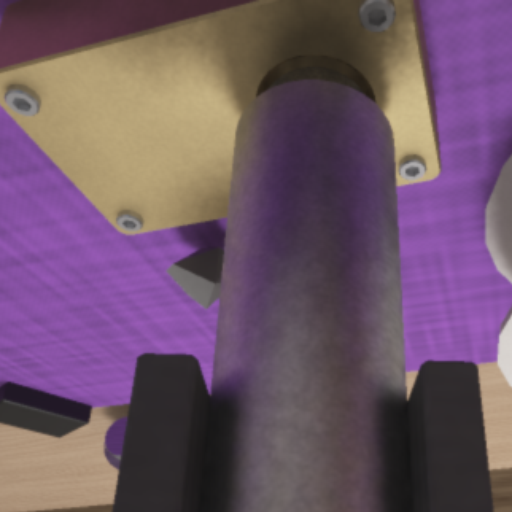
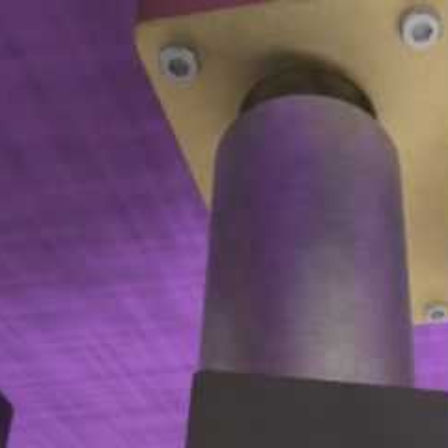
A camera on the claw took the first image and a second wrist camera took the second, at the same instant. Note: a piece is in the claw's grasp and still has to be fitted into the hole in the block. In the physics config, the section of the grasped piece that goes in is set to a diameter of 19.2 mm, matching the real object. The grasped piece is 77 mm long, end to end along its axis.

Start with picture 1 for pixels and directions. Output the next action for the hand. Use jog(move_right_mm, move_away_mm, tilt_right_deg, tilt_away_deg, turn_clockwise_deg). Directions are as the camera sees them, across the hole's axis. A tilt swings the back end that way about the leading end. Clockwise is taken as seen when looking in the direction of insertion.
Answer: jog(0.0, 0.0, 0, 0, 0)
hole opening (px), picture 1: [316, 108]
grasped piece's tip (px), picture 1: [316, 112]
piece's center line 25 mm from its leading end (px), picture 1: [313, 227]
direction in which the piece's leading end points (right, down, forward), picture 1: [-0.01, -0.91, 0.42]
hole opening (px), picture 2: [308, 130]
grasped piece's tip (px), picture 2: [308, 134]
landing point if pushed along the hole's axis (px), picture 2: [308, 130]
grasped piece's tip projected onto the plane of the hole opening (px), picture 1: [316, 108]

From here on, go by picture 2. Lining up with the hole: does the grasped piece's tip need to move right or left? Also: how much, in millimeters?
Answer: 0.0 mm
